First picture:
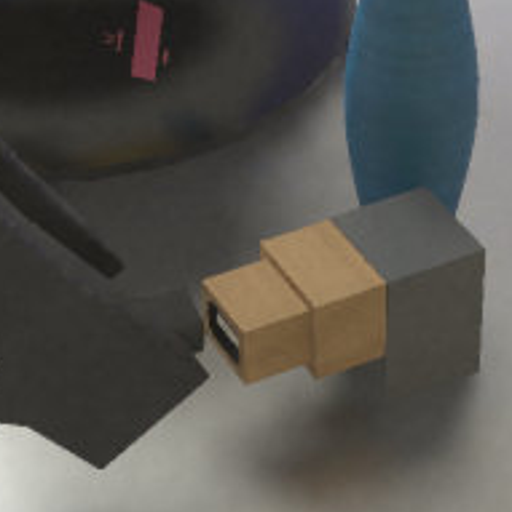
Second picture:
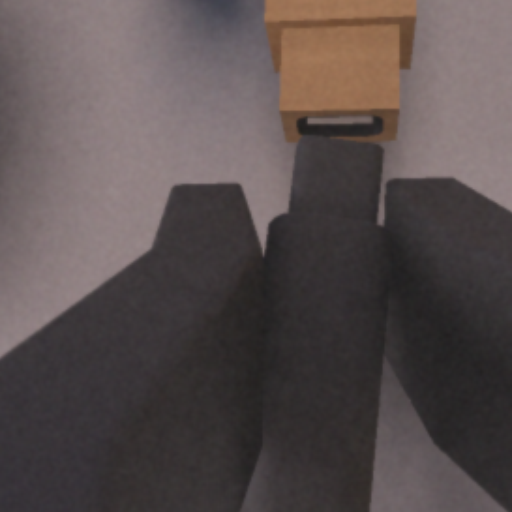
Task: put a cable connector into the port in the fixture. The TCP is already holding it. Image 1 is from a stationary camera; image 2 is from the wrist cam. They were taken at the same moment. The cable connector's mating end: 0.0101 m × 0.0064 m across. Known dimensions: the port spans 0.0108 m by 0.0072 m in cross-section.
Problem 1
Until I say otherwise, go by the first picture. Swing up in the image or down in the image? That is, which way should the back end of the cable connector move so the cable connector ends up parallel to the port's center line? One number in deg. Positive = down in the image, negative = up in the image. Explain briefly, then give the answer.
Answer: Tip at [193, 318]
10 mm back along its center line: [131, 332]
If it were straight, that would be at [133, 338]
The difference has a component of 6.0 px up in the image
At about 6.63 px/mm, that's 6.0 / 6.63 = 0.9 mm
Its back end leans asin(0.9 / 10) = 5° that way, so its tip points down in the image
Answer: 5
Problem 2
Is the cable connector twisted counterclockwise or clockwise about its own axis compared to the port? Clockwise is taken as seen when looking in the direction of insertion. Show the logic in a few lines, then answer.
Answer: Across its tip, its midline runs from [182, 294] to [205, 342]
Matched to the port, that would run from [182, 298] to [205, 337]
So it's rolled about 11° clockwise
Answer: Clockwise
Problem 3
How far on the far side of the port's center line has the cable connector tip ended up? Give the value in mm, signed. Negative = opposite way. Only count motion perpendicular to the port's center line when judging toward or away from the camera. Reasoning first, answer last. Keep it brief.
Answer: The first picture: tip at [193, 318], port at [223, 332]
The second picture: tip at [339, 148], port at [339, 126]
Let g be the gap along the axis, d the offset away from the first picture's camera, and s the offset downward in the first picture
s ≈ -3.6 mm
In the first picture it looks 3.5 mm out along the axis: 0.95 g + 0.32 d = 3.5
In the second picture it looks 0.0 mm across the axis (right is positive): -0.72 d + 0.69 s = 0.0
Solving: g = 4.8 mm, d = -3.4 mm
Answer: -3.4
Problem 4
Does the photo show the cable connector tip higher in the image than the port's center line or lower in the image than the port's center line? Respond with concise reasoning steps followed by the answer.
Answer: Tip at [193, 318], port at [223, 332]
Gap along the axis ≈ 4.9 mm
Pushed straight in, it lands at [222, 308]
Its miss has a component of 23.3 px up in the image
Scale that way ≈ 6.49 px/mm
Offset = 23.3 / 6.49 = 3.6 mm
Answer: Higher
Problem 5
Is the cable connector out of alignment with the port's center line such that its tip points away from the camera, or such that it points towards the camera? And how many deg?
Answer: Towards, 2 deg
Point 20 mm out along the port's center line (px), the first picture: [104, 373]
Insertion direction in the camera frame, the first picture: [0.88, -0.30, 0.37]
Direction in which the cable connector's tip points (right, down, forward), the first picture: [0.92, -0.22, 0.34]
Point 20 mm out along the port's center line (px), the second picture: [337, 280]
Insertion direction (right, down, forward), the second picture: [0.06, -0.96, 0.27]
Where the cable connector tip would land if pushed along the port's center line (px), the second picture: [339, 111]
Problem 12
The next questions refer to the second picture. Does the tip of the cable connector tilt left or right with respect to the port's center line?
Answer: Right
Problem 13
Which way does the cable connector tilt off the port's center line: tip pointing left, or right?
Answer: Right
